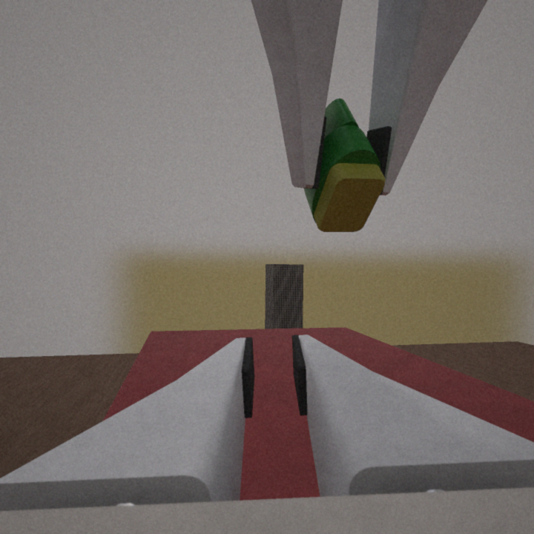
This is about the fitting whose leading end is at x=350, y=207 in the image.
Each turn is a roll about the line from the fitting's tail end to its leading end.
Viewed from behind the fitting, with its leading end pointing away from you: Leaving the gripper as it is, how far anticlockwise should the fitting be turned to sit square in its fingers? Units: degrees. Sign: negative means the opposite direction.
5
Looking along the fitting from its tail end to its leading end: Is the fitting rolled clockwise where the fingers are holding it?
yes
